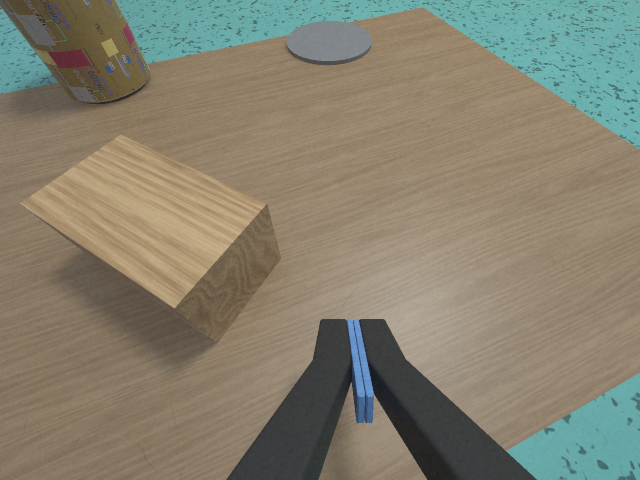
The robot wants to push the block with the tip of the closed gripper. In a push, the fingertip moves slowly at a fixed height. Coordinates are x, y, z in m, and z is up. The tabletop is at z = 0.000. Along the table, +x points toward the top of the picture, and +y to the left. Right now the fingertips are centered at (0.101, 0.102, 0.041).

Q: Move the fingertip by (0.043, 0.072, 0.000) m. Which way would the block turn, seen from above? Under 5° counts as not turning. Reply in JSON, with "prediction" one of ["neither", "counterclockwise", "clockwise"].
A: {"prediction": "neither"}

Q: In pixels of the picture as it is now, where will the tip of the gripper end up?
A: (187, 235)

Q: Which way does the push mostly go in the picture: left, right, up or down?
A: left

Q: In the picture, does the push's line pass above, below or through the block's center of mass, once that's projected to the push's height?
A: Through it
